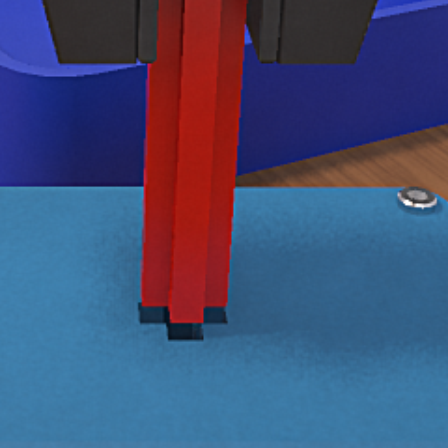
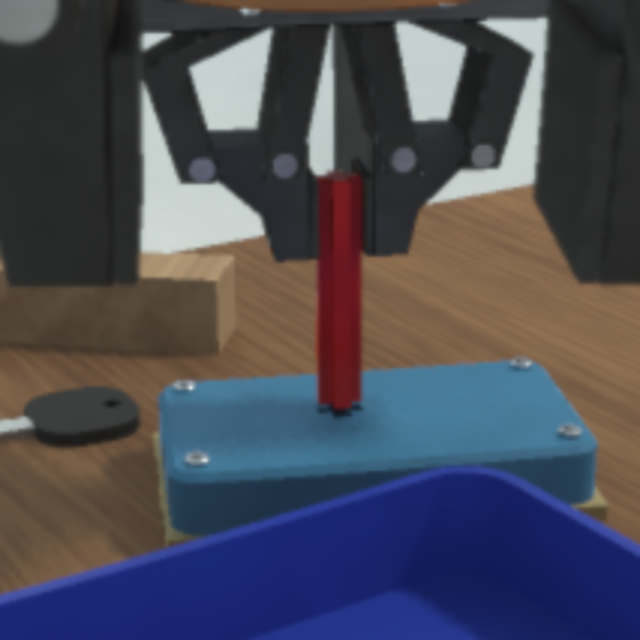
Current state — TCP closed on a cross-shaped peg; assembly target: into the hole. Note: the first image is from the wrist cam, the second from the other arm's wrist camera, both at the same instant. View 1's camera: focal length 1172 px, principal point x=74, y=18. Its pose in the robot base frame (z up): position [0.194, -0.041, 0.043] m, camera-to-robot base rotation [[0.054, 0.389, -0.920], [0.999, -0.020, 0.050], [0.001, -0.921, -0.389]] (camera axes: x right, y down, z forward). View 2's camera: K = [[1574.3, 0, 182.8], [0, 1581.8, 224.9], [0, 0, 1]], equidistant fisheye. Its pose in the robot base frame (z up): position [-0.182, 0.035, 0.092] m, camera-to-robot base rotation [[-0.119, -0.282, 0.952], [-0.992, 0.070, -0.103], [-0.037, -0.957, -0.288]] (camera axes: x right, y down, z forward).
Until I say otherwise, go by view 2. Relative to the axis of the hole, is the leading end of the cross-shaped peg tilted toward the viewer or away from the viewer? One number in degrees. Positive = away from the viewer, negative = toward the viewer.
0

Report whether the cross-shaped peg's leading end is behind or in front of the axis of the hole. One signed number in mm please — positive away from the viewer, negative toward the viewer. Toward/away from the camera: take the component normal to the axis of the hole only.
-0.1

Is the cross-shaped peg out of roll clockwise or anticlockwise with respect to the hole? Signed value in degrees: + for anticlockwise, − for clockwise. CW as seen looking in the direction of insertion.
0

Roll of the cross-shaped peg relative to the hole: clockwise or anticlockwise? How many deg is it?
0 deg
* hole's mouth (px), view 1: x=182, y=313
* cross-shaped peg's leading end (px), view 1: x=183, y=298
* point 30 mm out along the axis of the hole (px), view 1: x=194, y=46
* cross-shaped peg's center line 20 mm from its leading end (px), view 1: x=191, y=125
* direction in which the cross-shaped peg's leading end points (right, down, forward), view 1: [0.00, 0.92, 0.38]
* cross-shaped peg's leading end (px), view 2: x=339, y=400
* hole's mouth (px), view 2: x=339, y=408
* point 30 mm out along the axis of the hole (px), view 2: x=338, y=262
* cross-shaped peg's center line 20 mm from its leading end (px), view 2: x=338, y=304
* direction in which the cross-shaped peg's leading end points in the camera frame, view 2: [0.04, 0.96, 0.29]
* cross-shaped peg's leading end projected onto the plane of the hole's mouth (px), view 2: x=339, y=408
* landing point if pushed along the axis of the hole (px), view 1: x=182, y=312

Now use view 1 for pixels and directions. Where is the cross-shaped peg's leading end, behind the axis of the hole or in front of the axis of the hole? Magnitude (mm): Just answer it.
behind, 0.1 mm
